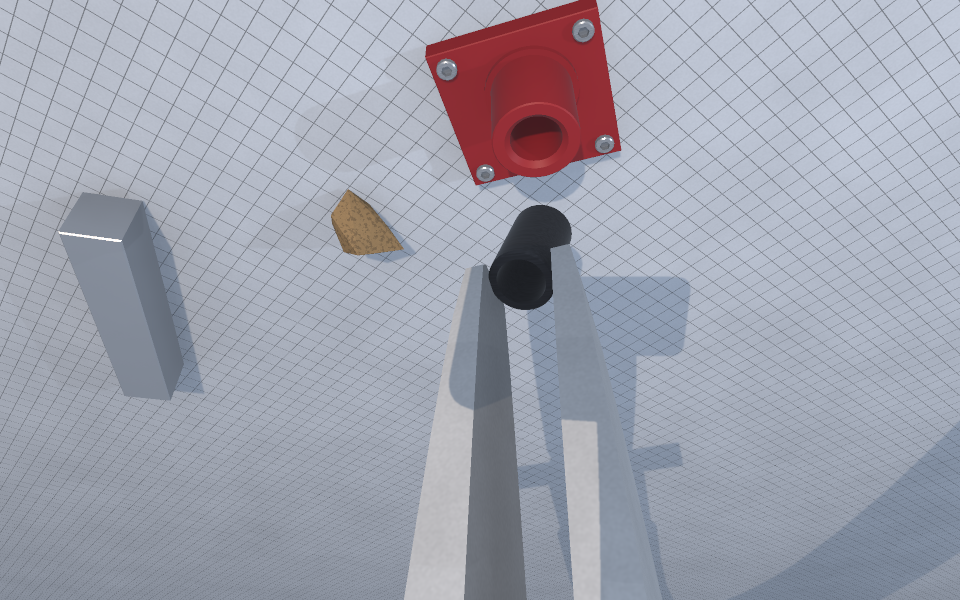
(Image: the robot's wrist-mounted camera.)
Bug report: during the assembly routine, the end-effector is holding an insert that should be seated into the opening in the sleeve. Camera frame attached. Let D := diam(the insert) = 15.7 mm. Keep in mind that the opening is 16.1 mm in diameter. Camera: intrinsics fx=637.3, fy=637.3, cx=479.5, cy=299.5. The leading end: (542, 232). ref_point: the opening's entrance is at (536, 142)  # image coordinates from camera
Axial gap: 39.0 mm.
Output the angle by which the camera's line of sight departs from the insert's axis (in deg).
27°

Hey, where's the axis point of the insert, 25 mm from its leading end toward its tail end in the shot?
(523, 277)

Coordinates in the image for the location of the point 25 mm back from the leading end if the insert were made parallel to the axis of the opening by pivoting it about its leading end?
(548, 304)

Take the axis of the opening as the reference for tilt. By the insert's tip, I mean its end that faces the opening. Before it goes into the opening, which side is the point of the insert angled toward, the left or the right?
It's angled toward the right.

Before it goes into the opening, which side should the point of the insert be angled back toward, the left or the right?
It should be angled back toward the left.

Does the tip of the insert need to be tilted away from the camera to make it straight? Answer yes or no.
no

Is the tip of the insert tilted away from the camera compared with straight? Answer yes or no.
yes

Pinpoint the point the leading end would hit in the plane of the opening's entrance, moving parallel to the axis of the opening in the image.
(534, 144)
